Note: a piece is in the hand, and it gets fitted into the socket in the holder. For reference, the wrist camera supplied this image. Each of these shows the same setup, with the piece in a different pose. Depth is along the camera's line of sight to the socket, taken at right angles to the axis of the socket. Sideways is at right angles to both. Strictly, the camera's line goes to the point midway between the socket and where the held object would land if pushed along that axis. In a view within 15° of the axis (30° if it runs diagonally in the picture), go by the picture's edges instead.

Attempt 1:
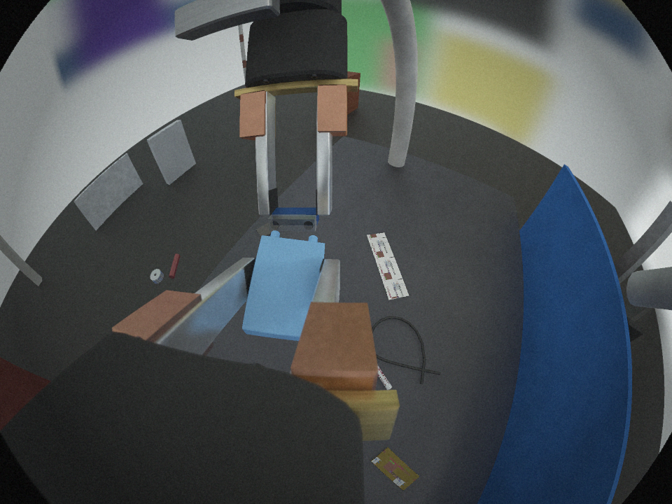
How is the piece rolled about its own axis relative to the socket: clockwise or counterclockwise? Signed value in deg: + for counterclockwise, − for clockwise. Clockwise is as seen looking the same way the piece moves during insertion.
-12
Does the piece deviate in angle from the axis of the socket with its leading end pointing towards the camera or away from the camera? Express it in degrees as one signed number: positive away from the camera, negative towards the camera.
-22
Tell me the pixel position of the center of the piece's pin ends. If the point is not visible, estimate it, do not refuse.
(294, 235)
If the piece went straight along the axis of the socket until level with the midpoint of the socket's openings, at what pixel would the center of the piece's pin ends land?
(298, 225)
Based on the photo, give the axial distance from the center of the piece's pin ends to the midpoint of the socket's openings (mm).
14

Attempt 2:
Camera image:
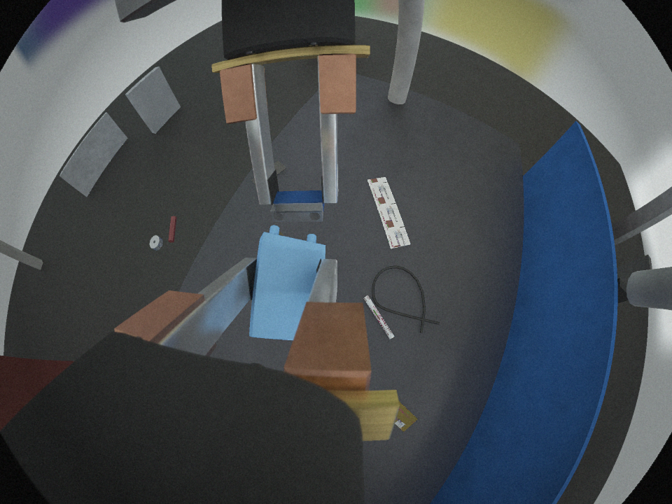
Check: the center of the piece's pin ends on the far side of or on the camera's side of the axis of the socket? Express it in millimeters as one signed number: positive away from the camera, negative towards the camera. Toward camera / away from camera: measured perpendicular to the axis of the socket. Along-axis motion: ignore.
2
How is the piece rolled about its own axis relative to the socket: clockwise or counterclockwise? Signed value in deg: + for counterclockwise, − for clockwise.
-30
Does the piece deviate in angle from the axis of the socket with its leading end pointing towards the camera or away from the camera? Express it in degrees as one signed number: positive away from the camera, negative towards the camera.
-18
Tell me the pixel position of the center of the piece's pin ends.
(293, 231)
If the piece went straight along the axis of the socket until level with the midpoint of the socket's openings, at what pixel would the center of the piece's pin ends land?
(296, 218)
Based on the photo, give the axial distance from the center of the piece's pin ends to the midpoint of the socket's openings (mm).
12

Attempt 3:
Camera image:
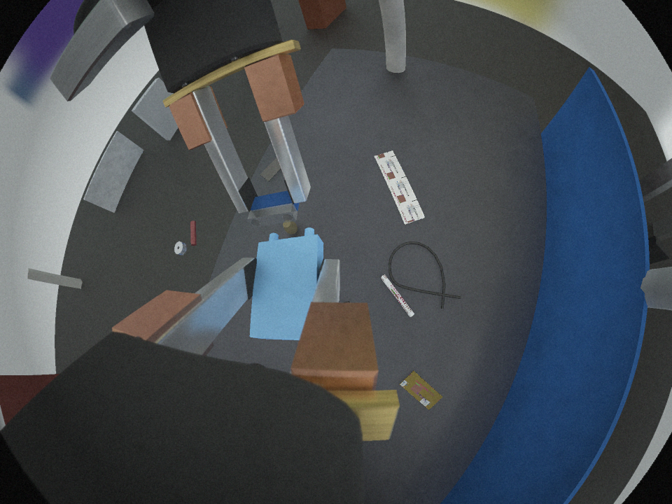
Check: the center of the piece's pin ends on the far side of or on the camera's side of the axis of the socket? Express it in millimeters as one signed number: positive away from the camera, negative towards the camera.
-8
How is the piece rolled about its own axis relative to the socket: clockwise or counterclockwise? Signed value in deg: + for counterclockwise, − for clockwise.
1
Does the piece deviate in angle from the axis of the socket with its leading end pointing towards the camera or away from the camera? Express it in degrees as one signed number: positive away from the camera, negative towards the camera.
-8
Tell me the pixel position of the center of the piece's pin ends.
(291, 232)
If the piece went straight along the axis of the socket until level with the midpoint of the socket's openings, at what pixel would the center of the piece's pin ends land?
(294, 217)
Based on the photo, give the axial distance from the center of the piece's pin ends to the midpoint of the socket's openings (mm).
12

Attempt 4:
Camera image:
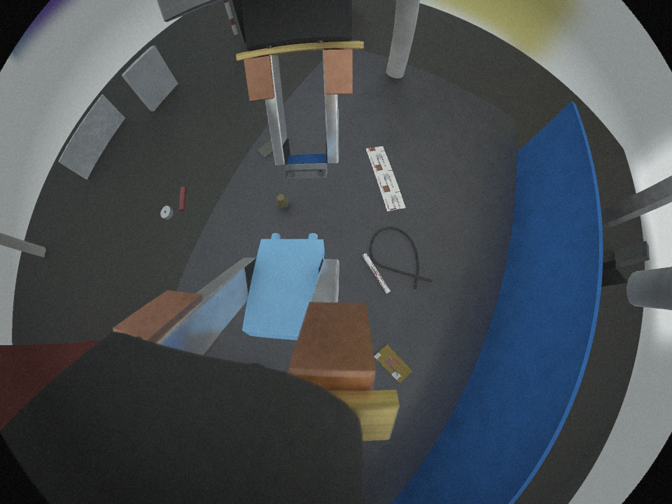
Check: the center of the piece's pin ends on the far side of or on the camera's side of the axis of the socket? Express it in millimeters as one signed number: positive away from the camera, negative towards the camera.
0
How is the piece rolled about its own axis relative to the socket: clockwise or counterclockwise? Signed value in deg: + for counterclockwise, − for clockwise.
0
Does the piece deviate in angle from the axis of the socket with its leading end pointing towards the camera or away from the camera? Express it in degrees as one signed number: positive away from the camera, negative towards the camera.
0
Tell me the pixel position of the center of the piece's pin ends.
(294, 235)
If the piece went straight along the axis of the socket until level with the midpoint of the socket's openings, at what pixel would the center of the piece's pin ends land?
(305, 173)
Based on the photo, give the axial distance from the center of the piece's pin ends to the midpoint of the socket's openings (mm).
64

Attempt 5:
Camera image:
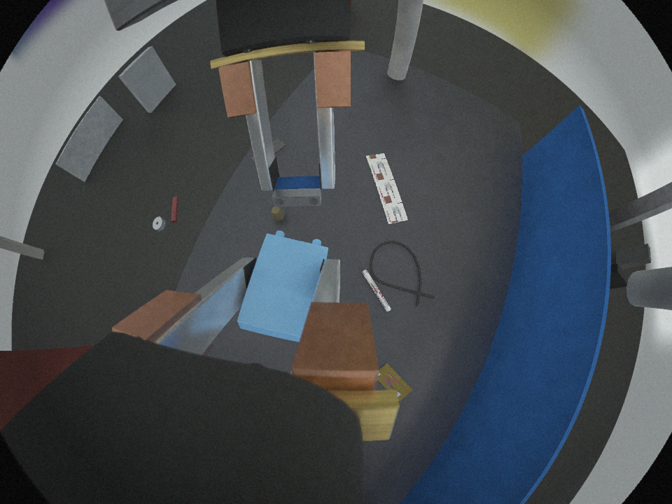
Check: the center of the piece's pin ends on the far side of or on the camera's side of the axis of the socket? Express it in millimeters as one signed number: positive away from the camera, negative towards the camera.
5
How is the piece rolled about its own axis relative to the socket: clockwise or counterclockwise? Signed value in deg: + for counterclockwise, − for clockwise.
-15
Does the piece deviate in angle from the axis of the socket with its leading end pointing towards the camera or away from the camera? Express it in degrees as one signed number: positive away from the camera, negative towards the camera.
4
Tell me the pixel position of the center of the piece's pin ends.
(298, 237)
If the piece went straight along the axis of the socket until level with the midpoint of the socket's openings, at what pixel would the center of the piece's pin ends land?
(303, 207)
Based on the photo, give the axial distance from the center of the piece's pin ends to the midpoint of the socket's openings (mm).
27

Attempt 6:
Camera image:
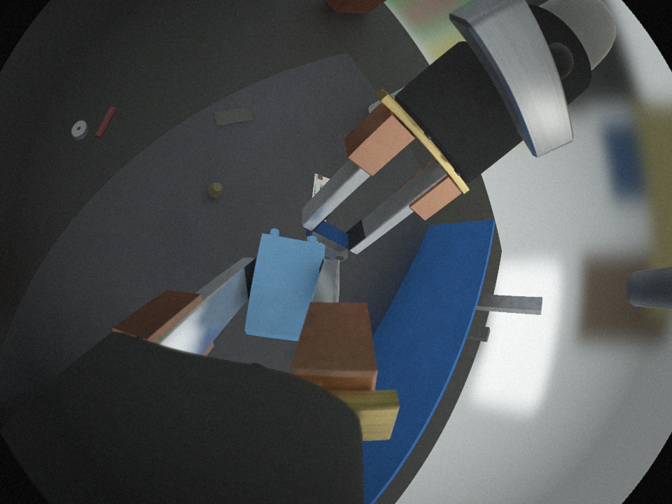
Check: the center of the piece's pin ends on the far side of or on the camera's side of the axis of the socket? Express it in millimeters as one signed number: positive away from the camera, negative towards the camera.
-22
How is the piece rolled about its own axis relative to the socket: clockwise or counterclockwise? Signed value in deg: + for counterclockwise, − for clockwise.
23
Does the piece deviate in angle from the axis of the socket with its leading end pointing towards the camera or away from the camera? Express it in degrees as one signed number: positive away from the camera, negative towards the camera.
-2
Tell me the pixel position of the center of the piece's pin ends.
(293, 234)
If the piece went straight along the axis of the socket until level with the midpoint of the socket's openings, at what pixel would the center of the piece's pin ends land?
(294, 230)
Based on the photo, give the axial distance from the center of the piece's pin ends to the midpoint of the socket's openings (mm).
3
